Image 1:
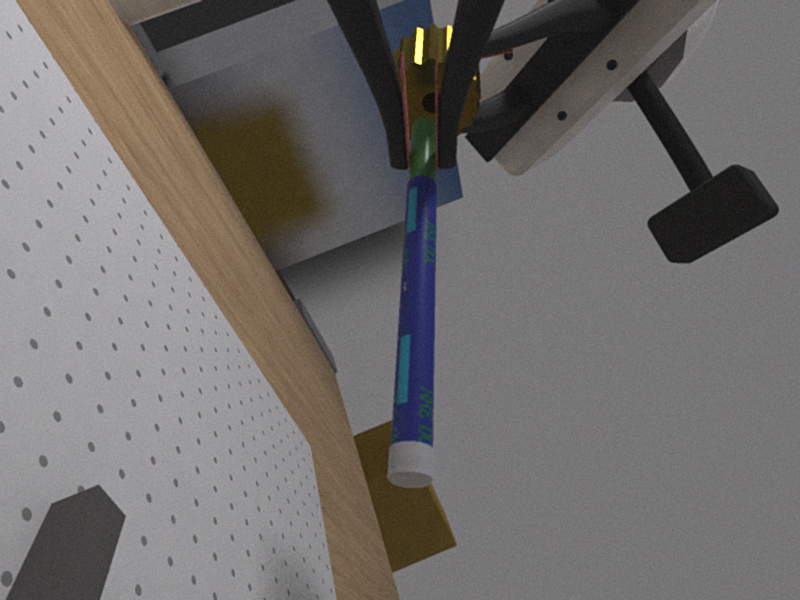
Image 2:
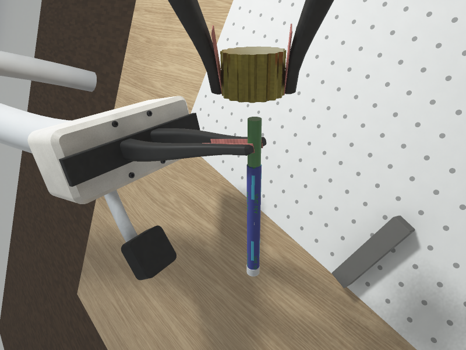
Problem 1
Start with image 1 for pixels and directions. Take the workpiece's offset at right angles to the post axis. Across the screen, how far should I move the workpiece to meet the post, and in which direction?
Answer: 3.0 mm to the left
